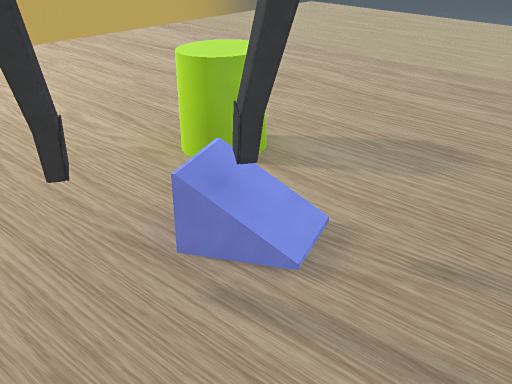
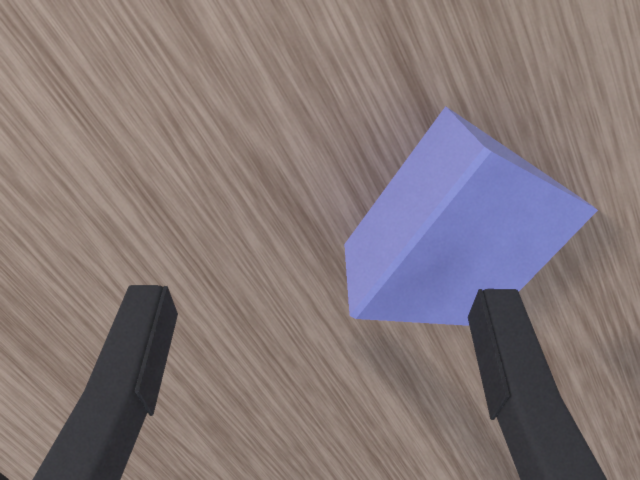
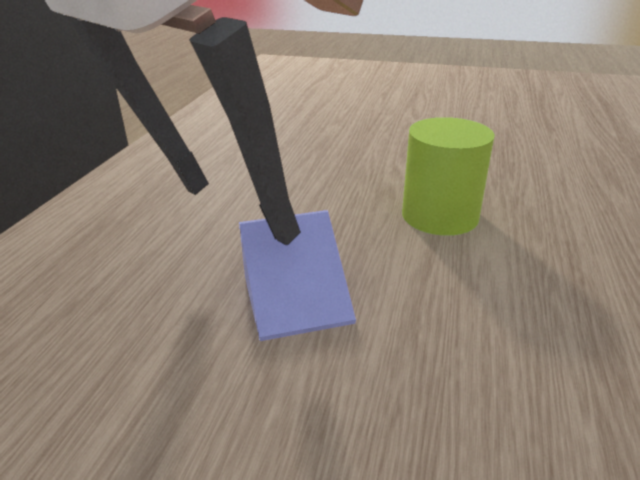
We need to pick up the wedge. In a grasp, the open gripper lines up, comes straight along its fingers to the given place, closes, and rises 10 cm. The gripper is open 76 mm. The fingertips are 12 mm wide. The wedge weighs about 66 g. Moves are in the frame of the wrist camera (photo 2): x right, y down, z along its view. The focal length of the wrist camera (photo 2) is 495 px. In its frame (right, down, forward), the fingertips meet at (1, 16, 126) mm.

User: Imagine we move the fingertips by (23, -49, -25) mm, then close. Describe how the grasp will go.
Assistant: The fingers miss it, and close on air.

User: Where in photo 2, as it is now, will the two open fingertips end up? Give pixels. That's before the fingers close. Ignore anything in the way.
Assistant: (247, 75) and (622, 78)
